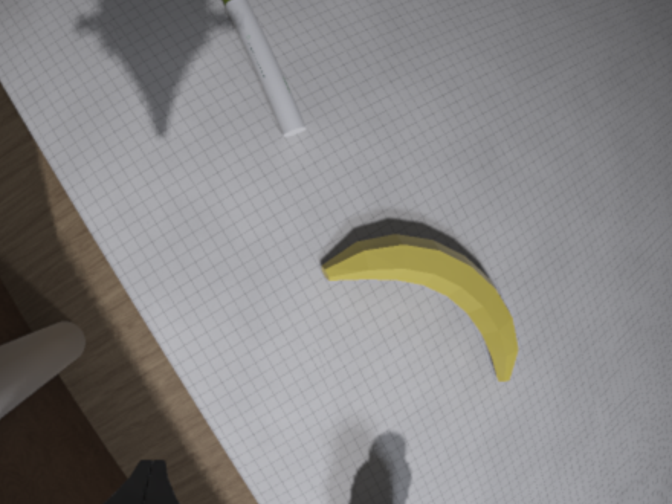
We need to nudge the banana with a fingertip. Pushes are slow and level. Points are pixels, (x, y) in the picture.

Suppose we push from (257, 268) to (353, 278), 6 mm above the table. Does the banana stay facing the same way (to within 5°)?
Yes
